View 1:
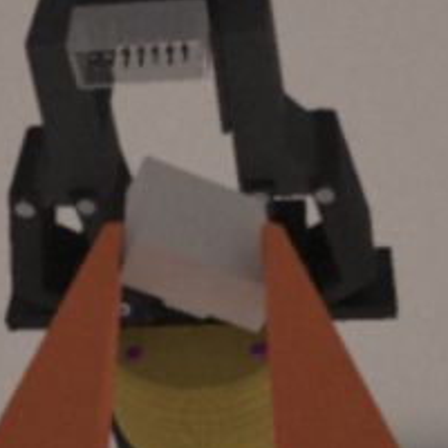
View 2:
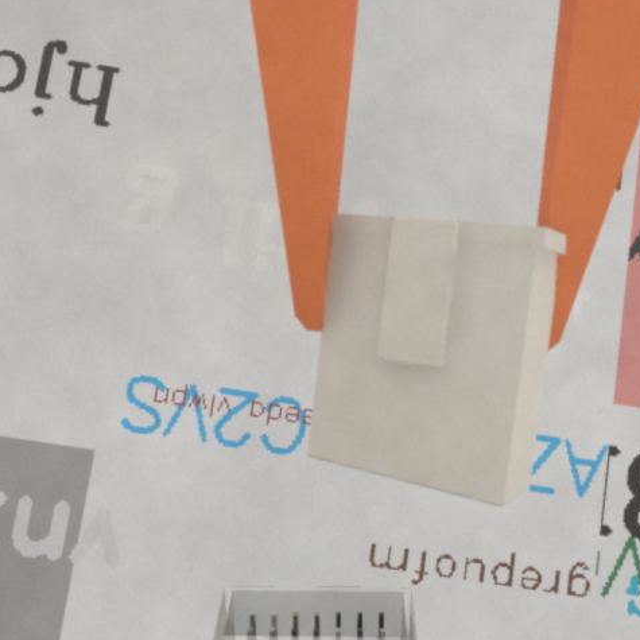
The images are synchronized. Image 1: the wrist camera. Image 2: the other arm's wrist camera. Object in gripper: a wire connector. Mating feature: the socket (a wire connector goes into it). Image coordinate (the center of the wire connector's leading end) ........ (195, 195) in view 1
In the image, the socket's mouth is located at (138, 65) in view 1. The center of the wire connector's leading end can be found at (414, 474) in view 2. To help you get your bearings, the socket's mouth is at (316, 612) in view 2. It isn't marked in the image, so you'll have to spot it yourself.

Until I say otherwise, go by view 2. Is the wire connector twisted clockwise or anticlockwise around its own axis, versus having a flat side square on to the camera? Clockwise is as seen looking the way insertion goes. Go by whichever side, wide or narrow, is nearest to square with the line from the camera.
Clockwise

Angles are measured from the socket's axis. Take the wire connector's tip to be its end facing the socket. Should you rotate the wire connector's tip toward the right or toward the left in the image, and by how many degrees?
Toward the right, 6°

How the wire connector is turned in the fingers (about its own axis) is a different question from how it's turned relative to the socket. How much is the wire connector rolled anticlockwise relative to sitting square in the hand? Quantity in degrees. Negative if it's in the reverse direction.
-25

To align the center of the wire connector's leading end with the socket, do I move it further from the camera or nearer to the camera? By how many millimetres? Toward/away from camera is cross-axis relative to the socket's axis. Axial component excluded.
Further, 8.2 mm

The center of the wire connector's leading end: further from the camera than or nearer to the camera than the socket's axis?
Nearer

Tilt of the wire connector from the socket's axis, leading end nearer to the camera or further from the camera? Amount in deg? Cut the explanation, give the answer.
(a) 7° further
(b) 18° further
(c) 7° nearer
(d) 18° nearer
d

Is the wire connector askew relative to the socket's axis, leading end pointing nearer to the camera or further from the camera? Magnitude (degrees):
Nearer, 18°

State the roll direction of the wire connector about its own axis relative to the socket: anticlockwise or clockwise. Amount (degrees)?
Clockwise, 32°

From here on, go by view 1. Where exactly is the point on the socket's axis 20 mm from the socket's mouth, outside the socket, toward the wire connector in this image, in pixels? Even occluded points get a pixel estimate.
(129, 138)

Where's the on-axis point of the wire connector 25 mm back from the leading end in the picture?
(199, 274)

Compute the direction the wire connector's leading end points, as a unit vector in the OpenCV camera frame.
[-0.03, -0.54, 0.84]

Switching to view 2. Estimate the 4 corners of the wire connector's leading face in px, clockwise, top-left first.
(306, 456), (344, 447), (528, 493), (502, 508)

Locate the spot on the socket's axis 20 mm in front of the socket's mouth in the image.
(315, 487)

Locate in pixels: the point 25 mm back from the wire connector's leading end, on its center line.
(441, 255)

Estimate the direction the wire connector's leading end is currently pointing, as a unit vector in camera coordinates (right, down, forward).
[-0.12, 0.99, 0.06]

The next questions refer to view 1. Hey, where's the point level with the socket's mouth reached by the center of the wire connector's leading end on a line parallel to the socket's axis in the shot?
(202, 93)

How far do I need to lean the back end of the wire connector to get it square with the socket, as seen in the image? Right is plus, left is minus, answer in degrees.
-2°

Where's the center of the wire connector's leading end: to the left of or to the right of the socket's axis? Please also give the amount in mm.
Right, 13.2 mm
